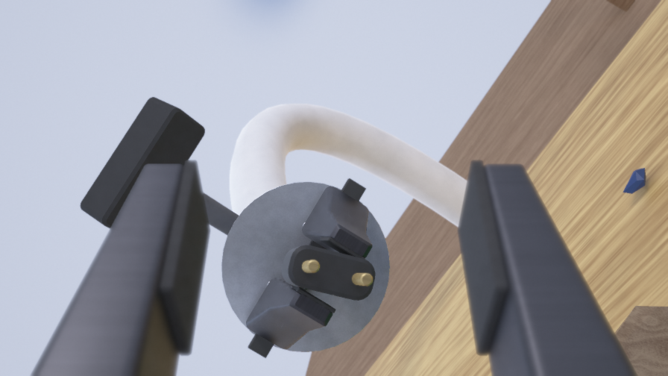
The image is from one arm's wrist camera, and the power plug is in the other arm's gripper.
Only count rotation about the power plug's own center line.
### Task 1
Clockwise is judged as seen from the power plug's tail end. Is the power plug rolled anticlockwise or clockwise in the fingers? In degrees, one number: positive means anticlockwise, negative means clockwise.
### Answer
-17
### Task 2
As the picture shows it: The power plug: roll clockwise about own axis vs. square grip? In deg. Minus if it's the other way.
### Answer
-17
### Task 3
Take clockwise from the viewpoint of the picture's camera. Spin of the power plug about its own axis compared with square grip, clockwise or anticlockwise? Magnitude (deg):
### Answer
anticlockwise, 17 deg
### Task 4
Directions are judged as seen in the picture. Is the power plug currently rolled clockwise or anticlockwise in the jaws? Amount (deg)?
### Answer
anticlockwise, 17 deg
